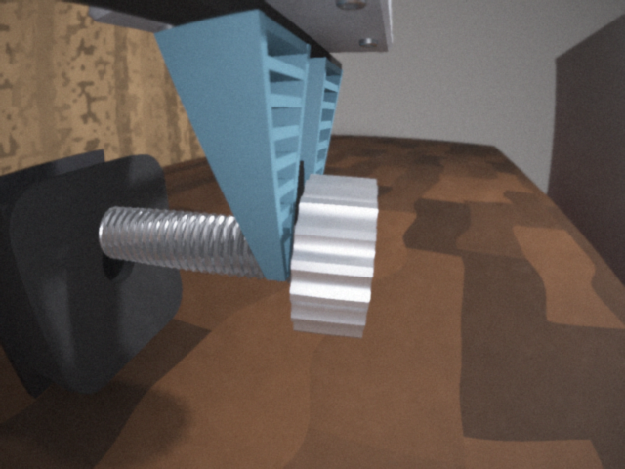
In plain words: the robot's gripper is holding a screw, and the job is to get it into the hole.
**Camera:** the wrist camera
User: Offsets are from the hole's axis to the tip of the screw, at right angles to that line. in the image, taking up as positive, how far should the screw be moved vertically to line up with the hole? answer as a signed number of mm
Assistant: -8.8 mm
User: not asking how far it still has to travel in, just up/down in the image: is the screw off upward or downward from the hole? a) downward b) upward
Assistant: b
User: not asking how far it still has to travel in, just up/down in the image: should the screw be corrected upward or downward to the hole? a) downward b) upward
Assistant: a
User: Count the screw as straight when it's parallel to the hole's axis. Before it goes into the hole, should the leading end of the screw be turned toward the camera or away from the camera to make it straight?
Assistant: away
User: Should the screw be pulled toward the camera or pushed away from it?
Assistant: pushed
